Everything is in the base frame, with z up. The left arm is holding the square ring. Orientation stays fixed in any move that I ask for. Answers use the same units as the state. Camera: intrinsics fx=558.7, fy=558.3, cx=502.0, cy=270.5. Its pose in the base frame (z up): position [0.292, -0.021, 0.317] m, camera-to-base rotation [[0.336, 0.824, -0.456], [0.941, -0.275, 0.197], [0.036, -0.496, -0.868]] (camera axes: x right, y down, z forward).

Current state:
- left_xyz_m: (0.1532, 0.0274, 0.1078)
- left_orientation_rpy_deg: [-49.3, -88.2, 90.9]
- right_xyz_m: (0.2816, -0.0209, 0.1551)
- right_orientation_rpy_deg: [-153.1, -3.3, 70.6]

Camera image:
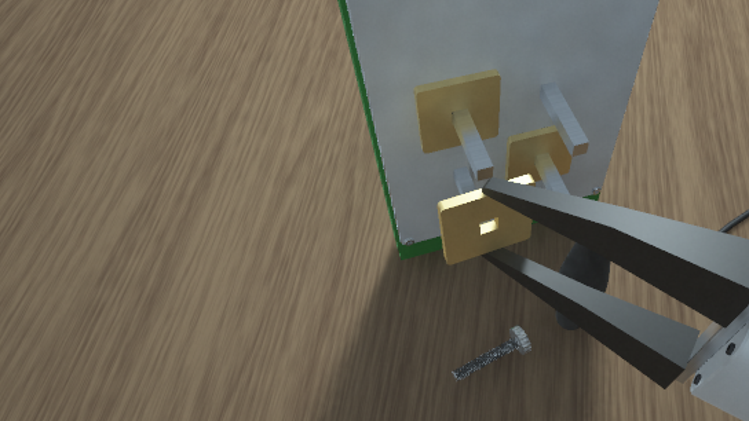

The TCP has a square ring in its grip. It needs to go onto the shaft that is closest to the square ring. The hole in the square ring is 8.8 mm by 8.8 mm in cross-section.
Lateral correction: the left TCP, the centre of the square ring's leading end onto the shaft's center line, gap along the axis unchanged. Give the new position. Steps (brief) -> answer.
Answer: Now at (0.1532, 0.0274, 0.1078)
Move by (0.0000, 0.0088, -0.0024)
x: 0.1532 + 0.0000 = 0.1532
y: 0.0274 + 0.0088 = 0.0362
z: 0.1078 - 0.0024 = 0.1054
Answer: (0.1532, 0.0362, 0.1054)
